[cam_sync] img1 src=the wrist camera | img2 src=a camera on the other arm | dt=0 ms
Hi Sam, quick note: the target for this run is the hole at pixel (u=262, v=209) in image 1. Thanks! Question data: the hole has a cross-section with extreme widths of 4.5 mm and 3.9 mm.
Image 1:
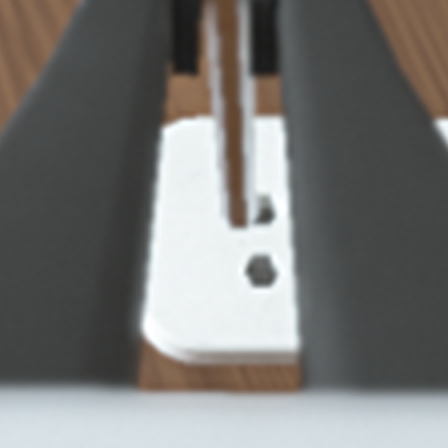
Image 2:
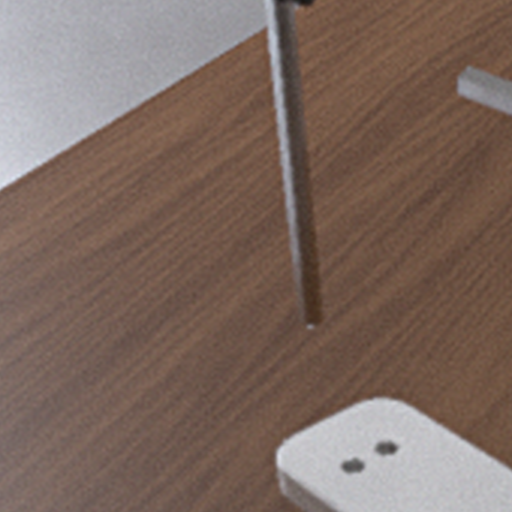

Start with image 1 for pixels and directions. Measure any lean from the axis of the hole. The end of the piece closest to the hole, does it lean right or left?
It leans right.
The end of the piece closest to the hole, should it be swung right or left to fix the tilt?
It should be swung left.
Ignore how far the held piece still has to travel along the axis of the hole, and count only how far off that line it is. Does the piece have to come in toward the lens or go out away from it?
out
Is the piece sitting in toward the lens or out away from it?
in
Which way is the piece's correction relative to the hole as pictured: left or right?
Right
